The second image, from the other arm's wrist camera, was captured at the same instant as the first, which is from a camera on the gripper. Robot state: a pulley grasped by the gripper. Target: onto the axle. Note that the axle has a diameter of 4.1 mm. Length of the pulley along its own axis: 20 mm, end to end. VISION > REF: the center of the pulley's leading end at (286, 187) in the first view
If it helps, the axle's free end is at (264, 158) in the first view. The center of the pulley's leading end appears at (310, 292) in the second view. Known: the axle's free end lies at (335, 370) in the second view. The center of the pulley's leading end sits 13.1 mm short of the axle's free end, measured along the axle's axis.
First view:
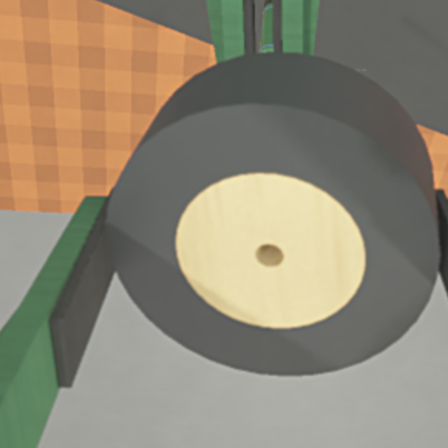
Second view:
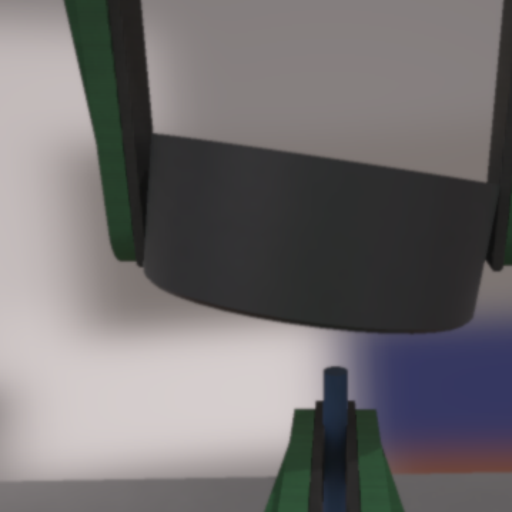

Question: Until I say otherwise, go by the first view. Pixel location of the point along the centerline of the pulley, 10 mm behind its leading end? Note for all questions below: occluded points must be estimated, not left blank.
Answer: (278, 219)
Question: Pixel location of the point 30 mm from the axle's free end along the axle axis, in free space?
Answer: (260, 234)
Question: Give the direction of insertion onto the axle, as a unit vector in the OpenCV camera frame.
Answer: [-0.01, -0.42, 0.91]
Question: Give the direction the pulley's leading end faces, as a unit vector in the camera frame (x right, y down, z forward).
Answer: [0.12, -0.52, 0.85]
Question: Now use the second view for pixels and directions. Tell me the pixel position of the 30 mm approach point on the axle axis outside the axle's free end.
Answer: (336, 180)
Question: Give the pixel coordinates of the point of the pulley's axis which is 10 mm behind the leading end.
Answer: (319, 227)
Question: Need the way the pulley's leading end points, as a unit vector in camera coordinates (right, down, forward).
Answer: [-0.14, 0.94, 0.30]
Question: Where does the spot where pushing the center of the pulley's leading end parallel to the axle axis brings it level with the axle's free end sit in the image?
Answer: (311, 370)
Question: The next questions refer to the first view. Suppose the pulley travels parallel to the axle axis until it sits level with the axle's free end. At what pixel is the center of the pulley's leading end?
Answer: (285, 158)
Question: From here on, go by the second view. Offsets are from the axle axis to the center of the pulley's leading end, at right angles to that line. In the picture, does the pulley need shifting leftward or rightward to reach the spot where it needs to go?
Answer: It needs shifting rightward.
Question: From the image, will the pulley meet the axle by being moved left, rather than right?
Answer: No
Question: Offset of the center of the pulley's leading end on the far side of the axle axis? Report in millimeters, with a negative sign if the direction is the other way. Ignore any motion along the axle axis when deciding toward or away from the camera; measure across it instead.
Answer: 0.1
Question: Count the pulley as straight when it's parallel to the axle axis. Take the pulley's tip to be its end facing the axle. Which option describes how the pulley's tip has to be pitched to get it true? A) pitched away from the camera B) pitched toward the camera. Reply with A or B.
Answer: A
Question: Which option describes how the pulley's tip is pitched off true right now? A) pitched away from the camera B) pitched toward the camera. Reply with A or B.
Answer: B
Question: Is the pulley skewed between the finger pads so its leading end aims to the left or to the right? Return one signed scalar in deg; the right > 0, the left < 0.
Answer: -8
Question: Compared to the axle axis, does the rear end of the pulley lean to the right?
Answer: Yes
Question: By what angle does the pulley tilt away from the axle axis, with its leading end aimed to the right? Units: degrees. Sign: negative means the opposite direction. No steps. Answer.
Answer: -8
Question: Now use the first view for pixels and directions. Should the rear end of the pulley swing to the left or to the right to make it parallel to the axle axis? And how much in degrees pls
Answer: 8° right
